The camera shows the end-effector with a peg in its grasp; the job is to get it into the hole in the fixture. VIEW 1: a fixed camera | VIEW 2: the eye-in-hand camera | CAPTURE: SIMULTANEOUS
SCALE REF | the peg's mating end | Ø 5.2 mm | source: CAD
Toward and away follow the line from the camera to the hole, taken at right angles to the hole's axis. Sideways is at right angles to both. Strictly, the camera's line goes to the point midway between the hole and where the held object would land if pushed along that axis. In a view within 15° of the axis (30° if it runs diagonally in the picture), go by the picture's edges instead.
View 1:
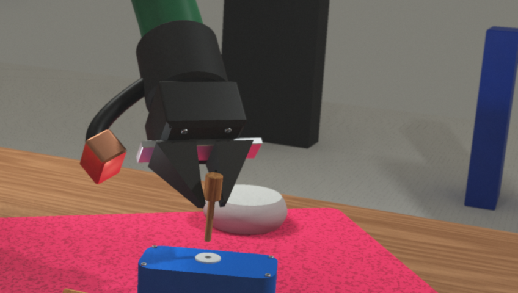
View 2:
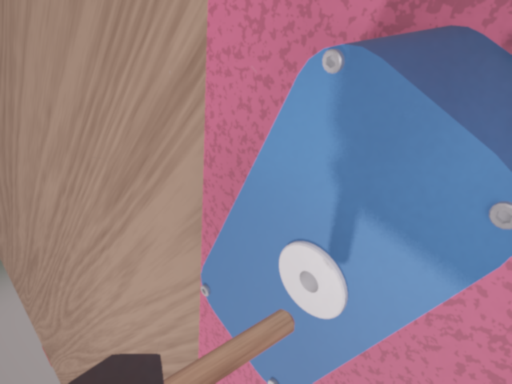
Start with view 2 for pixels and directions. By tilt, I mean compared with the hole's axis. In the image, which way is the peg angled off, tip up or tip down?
Tip down
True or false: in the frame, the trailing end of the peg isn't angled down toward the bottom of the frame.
True
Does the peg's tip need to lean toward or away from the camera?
It needs to lean away from the camera.
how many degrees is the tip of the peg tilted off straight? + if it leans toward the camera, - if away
+4°
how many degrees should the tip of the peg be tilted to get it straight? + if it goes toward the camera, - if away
-4°
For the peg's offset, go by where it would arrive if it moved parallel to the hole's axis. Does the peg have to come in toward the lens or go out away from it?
out
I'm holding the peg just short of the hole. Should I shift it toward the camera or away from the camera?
I should shift it away from the camera.
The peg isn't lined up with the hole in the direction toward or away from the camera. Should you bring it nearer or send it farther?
Farther
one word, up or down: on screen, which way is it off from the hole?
down
